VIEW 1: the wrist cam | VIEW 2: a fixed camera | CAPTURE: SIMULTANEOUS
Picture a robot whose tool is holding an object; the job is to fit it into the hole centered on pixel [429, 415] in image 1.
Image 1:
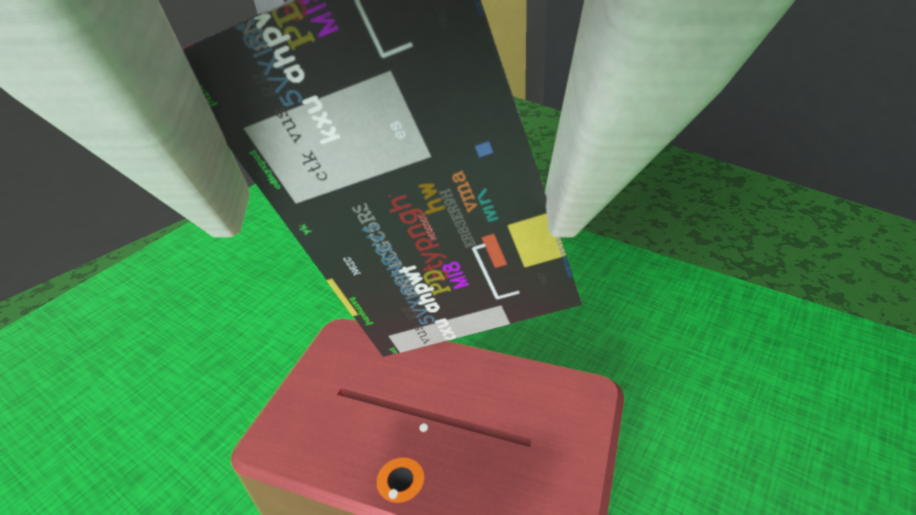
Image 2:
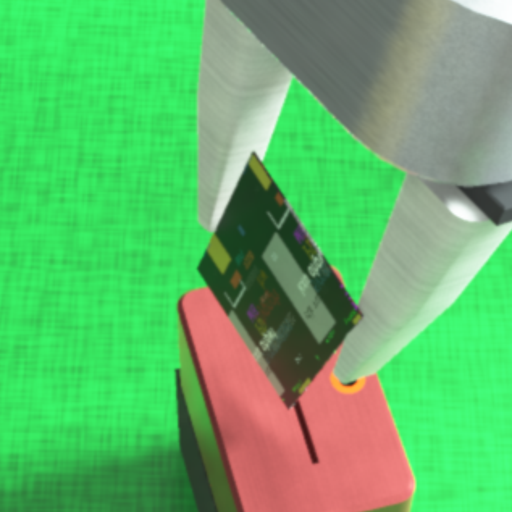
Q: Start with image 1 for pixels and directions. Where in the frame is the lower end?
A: [478, 331]
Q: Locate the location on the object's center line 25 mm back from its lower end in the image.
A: [442, 262]
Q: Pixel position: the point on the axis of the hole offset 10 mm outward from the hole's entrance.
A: [425, 392]
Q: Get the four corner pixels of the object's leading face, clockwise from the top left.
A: [388, 353], [576, 304], [577, 306], [387, 356]
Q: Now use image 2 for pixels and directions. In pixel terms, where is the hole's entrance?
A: [292, 391]
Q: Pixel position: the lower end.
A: [243, 338]
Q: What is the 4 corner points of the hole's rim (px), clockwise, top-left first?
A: [266, 322], [273, 321], [319, 462], [312, 464]
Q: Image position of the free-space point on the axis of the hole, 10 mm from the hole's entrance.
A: [293, 375]
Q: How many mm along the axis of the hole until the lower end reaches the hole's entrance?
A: 21.4 mm
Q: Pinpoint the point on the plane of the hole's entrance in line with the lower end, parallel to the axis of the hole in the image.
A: [242, 374]
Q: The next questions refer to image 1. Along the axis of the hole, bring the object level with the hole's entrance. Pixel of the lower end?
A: [481, 384]
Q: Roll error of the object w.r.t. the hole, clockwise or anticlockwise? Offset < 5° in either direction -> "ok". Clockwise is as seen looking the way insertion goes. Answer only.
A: anticlockwise
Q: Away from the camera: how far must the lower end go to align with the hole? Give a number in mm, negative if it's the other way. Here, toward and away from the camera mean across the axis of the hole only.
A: -8.4
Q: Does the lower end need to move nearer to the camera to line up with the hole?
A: yes
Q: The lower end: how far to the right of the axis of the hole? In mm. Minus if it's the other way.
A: 15.2
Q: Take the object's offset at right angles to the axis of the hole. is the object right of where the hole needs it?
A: yes
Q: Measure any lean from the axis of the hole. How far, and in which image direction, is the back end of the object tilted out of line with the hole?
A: 17° to the left
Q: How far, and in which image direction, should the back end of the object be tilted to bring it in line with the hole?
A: 17° to the right
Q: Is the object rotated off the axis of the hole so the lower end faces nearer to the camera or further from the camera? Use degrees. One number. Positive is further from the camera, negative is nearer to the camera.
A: 0
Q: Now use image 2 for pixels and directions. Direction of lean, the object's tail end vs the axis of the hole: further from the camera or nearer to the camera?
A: nearer
